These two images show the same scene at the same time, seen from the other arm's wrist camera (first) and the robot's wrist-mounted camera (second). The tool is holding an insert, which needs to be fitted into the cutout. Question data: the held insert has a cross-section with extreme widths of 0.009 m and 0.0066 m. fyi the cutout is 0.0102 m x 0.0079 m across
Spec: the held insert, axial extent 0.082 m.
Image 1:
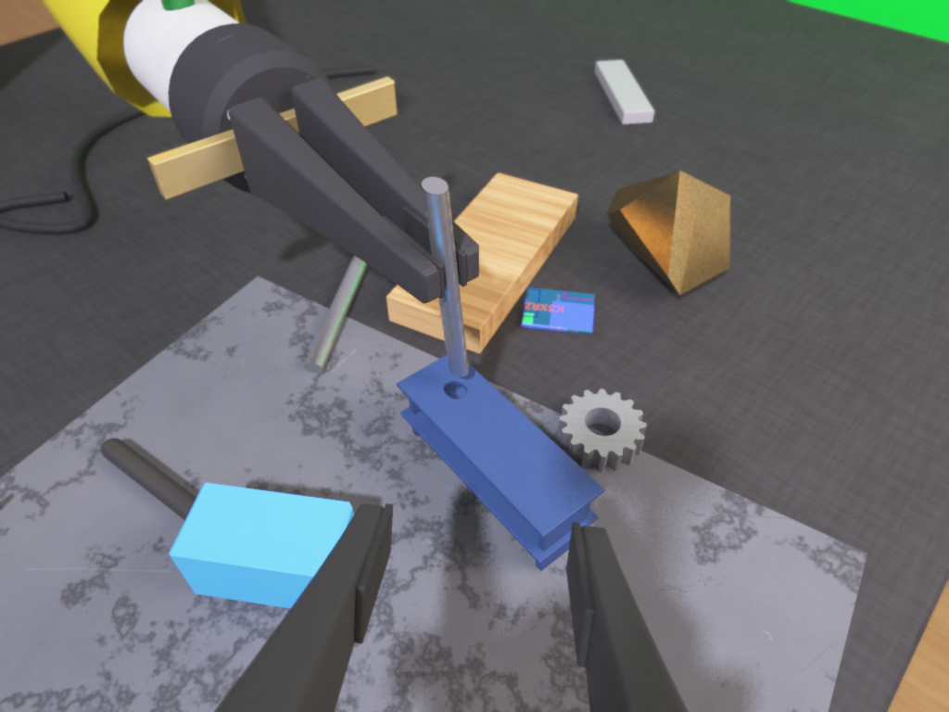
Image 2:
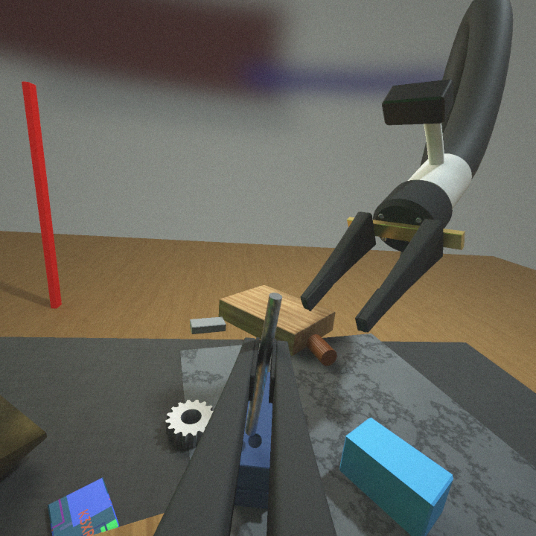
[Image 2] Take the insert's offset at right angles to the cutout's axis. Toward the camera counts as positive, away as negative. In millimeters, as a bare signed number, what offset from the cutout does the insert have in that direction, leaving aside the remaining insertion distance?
1.3
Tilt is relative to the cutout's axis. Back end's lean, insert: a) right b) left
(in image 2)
a
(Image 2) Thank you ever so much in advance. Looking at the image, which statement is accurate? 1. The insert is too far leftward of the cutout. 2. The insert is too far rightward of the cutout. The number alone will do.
1
